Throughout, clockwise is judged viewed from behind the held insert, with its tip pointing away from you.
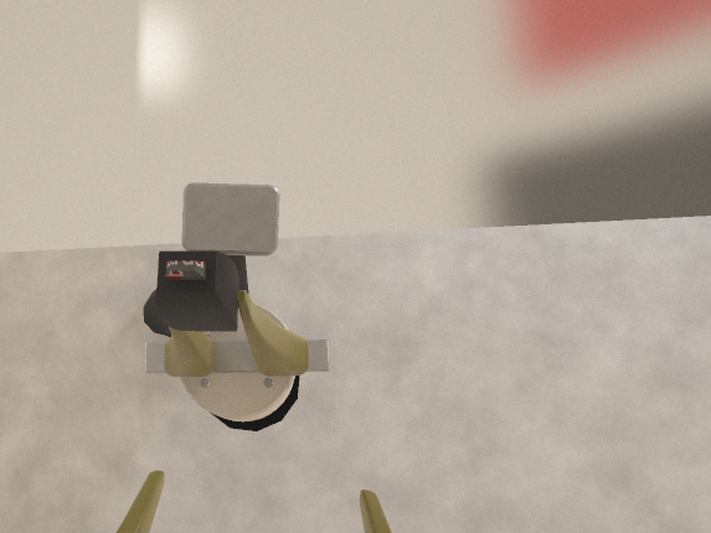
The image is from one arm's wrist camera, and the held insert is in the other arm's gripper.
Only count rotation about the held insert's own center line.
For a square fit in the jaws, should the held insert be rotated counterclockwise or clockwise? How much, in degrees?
2 deg clockwise
